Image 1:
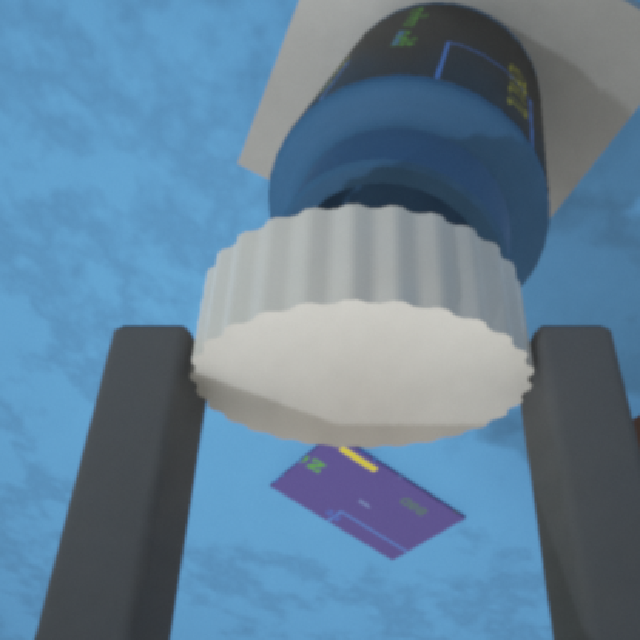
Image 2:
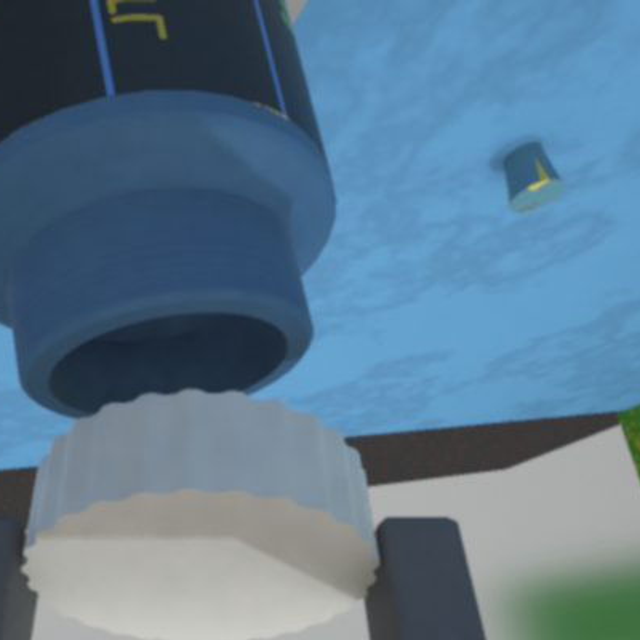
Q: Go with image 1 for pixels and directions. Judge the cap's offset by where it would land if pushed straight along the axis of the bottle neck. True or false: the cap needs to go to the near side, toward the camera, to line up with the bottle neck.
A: False
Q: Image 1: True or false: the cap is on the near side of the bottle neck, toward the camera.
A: True
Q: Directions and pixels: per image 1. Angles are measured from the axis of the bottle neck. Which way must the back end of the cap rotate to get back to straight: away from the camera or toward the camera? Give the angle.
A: Toward the camera, 18°
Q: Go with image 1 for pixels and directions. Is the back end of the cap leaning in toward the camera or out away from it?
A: away
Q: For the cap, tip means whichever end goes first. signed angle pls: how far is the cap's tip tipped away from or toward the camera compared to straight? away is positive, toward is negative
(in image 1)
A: -18°
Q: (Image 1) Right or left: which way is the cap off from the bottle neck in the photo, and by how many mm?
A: Left, 3 mm
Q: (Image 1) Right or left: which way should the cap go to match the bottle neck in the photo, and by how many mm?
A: Right, 3 mm
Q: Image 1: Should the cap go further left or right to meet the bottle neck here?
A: right
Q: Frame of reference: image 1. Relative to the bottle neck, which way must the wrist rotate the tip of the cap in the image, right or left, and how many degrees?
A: Right, 15 degrees
